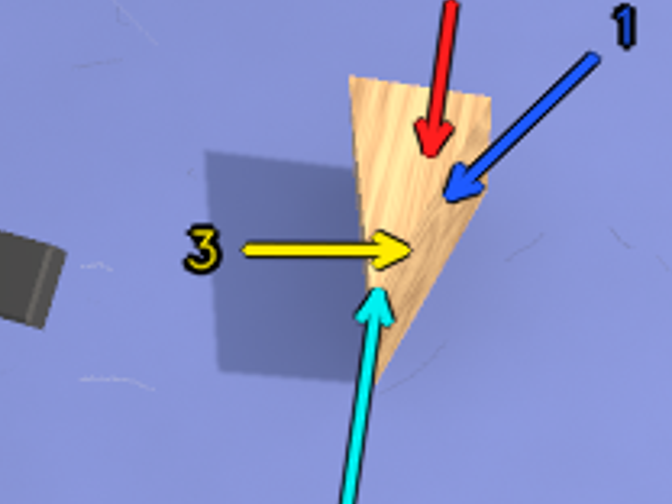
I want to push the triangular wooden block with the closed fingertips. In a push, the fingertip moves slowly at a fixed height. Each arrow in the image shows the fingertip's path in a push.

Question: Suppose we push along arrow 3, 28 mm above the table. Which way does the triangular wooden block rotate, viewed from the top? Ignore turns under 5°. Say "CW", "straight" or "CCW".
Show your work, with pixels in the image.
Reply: The push goes from (248, 249) to (403, 250).
In the image, it goes mostly right.
The center of mass is at (405, 201). Projected to the push's height, it's at (405, 183).
The push's line passes below the center of mass.
Pushing right, below the center of mass, turns it counterclockwise.
Answer: CCW
